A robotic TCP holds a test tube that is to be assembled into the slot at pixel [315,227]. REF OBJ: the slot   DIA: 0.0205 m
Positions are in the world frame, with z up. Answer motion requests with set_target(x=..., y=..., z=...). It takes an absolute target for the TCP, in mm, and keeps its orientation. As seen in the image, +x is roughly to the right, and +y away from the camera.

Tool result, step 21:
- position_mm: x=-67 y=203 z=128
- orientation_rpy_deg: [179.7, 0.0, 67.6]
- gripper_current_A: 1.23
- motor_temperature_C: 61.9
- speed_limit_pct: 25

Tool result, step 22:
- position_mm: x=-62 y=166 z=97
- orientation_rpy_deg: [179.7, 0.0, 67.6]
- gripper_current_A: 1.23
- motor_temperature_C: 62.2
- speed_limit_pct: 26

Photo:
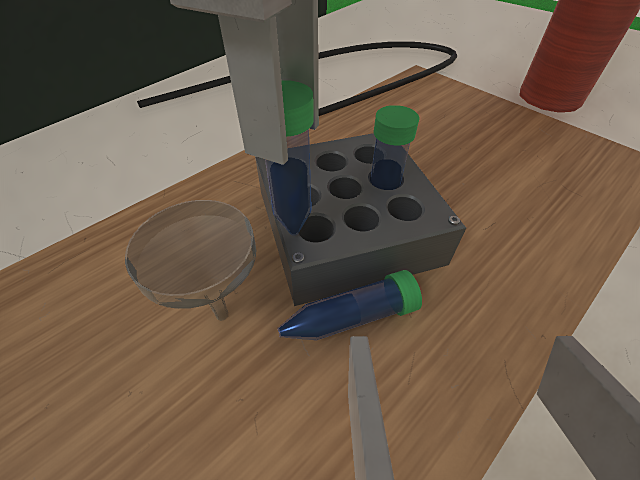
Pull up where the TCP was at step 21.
x=-67 y=203 z=128

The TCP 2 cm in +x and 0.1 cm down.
set_target(x=-42, y=166, z=96)

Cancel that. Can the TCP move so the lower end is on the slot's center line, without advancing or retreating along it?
set_target(x=-51, y=173, z=97)
